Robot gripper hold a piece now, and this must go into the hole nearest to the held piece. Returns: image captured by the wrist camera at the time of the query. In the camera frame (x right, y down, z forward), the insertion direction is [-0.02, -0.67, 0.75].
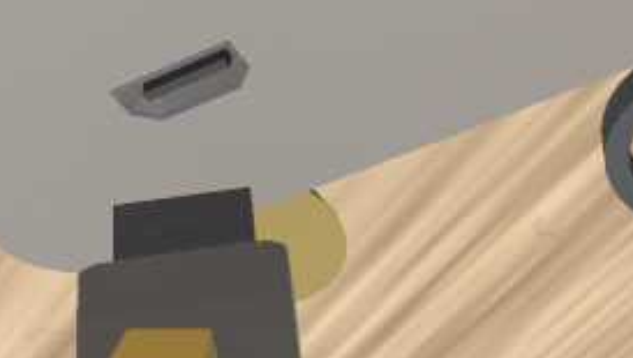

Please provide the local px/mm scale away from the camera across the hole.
6.5

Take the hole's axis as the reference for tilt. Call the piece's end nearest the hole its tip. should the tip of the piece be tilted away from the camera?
yes

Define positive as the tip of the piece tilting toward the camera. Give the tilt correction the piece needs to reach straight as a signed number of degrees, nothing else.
-3

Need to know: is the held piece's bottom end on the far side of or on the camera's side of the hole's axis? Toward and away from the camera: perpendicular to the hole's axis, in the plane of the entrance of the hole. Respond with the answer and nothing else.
far side

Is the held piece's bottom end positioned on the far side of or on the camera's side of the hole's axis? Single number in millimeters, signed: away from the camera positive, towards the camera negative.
+2.0

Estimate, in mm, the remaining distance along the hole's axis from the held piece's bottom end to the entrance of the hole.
16.2 mm

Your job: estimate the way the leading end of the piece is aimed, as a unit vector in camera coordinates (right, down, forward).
[-0.18, -0.72, 0.67]

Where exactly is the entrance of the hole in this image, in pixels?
[184, 85]

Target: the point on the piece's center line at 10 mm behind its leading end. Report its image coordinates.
[188, 286]

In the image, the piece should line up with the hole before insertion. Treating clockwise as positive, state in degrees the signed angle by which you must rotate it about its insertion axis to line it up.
-27°

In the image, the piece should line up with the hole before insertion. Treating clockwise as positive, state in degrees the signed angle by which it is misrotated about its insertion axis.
+27°

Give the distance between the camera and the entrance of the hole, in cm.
15.7 cm

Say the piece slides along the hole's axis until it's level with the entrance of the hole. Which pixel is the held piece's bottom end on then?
[204, 102]

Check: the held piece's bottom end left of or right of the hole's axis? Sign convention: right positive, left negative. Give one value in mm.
+2.5

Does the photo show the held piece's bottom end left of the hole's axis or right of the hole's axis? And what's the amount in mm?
right, 2.5 mm
